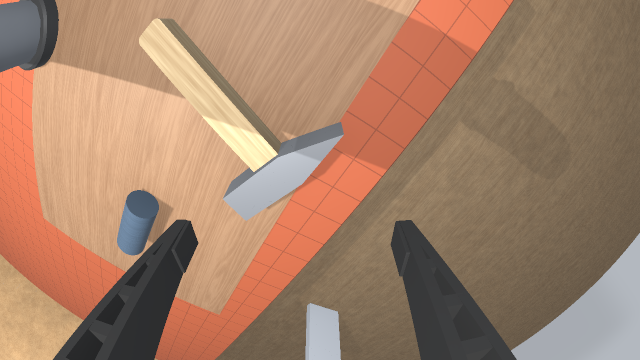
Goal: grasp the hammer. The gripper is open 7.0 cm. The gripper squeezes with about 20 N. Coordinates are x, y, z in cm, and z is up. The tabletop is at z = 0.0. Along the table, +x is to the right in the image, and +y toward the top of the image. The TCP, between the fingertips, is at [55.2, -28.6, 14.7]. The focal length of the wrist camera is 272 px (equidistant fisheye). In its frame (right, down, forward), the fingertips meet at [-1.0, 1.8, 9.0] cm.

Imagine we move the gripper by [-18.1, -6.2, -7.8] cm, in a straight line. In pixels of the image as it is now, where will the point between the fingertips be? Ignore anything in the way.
[104, 216]

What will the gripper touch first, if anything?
Nothing

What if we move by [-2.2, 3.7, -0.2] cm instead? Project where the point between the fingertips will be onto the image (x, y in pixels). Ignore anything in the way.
[207, 129]

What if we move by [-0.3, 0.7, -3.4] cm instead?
[288, 168]
